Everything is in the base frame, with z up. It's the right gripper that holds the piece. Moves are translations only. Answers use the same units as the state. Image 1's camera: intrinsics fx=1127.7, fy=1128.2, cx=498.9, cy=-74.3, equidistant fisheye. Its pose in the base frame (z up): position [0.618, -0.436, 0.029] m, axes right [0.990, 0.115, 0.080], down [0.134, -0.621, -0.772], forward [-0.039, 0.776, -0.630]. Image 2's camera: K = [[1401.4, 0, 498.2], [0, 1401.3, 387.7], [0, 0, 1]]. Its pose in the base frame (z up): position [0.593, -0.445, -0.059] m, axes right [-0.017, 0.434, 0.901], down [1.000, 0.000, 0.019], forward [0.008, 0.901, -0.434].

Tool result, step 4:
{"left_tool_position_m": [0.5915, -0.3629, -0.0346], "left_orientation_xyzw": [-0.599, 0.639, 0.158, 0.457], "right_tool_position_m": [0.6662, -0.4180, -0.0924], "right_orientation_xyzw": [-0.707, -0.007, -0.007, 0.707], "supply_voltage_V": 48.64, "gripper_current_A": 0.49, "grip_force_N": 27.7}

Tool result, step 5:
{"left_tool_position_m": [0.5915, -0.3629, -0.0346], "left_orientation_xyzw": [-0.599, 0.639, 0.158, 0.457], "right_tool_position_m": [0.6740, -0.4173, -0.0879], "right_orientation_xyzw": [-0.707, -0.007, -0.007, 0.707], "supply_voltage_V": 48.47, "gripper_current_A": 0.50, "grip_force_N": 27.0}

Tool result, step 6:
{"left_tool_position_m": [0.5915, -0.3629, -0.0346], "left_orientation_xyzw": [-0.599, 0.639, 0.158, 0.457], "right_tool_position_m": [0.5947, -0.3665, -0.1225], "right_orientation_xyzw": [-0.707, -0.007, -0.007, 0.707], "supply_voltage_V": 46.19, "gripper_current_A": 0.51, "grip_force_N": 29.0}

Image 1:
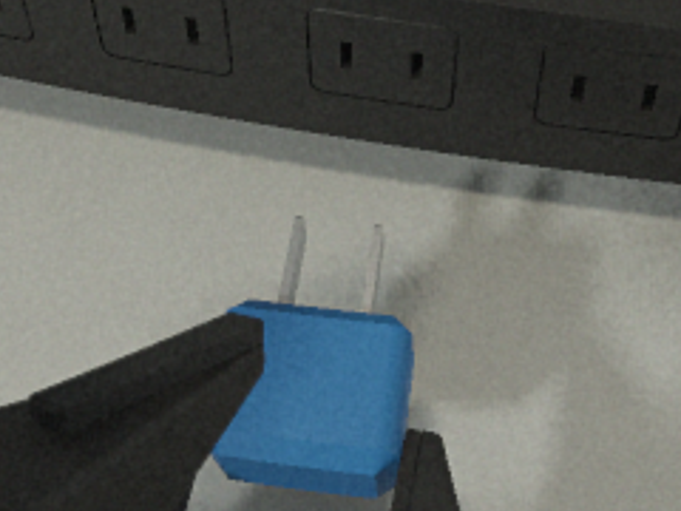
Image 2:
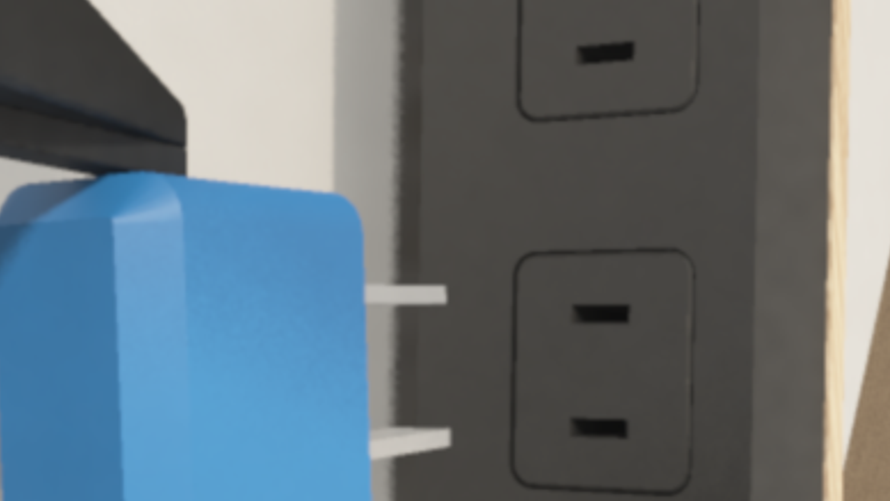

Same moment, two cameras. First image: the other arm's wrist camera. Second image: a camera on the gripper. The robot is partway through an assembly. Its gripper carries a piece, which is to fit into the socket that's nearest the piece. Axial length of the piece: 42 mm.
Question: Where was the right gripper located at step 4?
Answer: [0.6662, -0.4180, -0.0924]

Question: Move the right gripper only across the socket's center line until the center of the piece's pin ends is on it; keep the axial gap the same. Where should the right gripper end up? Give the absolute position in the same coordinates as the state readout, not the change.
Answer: [0.5947, -0.3665, -0.1190]

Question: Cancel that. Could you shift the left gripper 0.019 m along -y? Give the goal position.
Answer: [0.5915, -0.3819, -0.0346]
